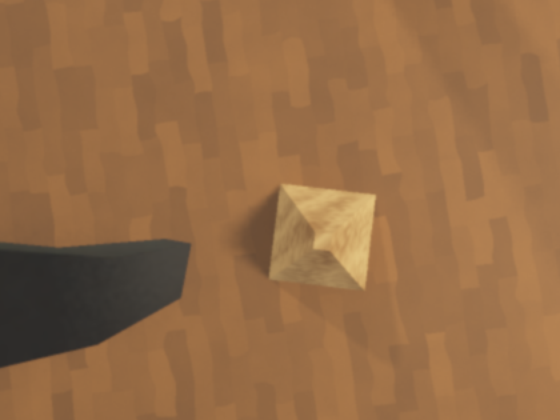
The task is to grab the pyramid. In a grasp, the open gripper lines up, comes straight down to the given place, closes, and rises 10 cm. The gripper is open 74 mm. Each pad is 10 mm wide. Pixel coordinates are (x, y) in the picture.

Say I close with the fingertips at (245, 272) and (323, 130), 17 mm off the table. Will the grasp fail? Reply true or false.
true
